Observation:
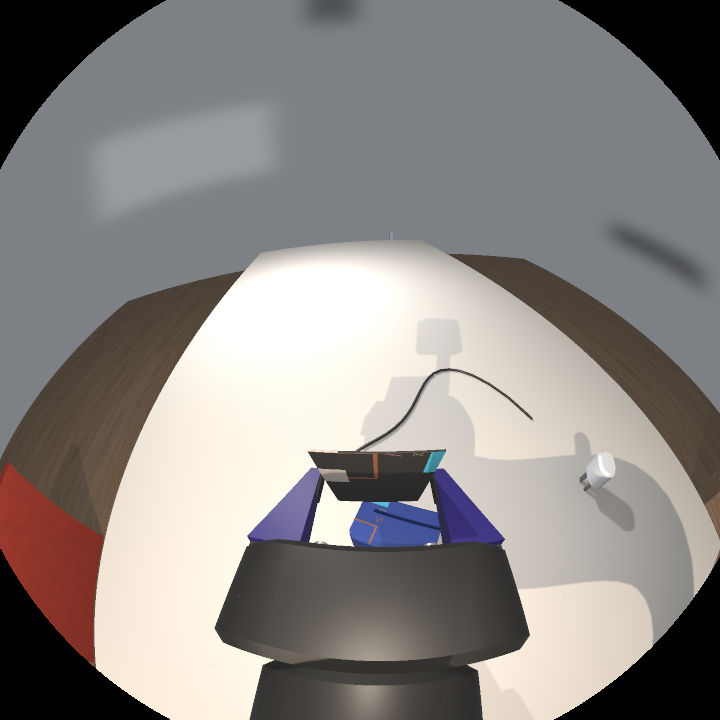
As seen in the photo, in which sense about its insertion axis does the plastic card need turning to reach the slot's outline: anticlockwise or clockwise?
clockwise
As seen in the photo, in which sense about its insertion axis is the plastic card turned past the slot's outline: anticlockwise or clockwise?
anticlockwise
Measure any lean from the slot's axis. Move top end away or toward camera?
away
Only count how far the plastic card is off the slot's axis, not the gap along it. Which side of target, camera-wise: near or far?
Far.
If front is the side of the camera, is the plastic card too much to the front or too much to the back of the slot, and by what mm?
Too much to the back, 3.7 mm.
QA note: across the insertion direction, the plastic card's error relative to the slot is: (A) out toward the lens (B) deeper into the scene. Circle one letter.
B
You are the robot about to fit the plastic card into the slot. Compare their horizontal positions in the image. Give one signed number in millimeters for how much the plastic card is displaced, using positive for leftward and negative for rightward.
+25.5 mm
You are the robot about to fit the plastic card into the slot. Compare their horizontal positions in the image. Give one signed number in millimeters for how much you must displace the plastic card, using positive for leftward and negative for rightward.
-25.5 mm
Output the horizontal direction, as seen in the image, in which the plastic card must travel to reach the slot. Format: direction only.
right
